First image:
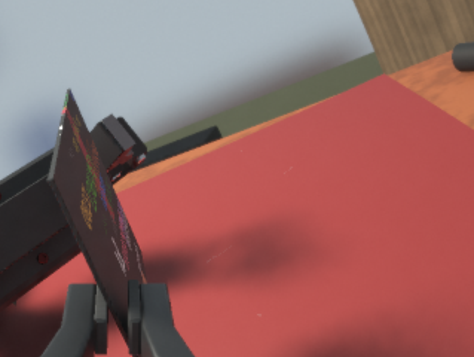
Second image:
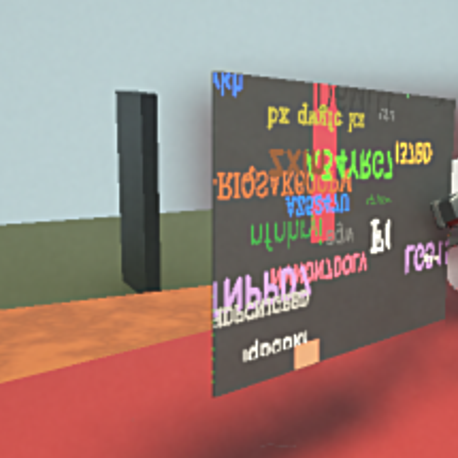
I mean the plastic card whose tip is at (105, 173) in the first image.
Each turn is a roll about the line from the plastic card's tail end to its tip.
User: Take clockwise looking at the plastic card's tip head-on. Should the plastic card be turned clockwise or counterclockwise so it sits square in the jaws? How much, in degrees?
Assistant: 22° counterclockwise
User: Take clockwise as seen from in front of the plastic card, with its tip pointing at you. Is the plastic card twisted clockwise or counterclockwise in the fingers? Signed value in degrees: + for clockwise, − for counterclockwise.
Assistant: 22
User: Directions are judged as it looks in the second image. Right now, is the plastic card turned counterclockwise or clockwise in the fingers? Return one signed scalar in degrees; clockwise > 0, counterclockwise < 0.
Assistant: 22
